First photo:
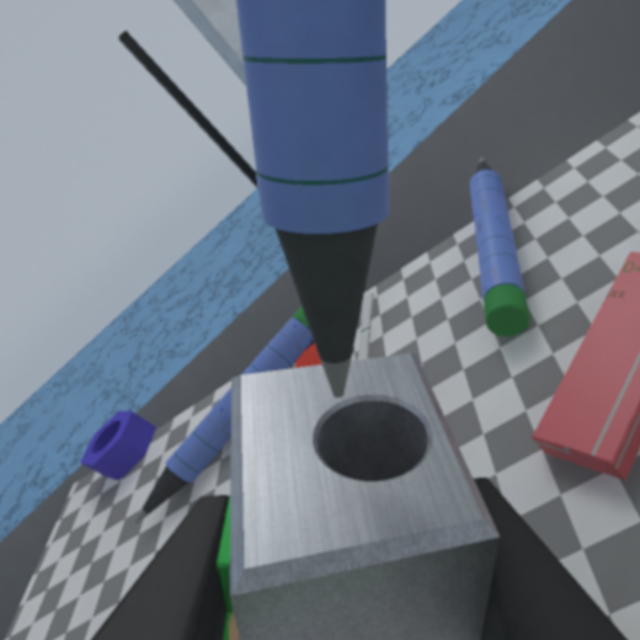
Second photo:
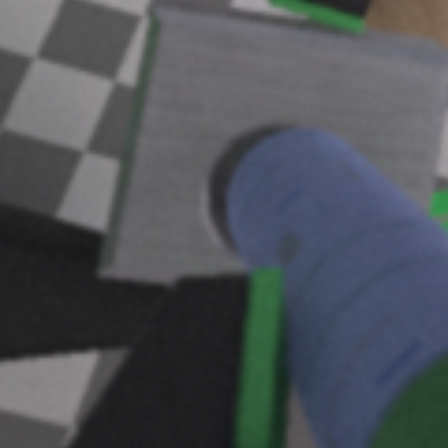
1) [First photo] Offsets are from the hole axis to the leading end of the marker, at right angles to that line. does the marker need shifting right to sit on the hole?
yes
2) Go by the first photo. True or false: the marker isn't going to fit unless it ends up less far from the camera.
False
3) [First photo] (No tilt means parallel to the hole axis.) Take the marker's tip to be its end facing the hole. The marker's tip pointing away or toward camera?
toward
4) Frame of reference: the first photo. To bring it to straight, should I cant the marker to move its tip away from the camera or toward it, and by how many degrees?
Tip away from the camera, 5°
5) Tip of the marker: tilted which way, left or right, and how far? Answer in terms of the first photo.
2° to the right
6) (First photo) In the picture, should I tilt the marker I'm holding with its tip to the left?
Yes
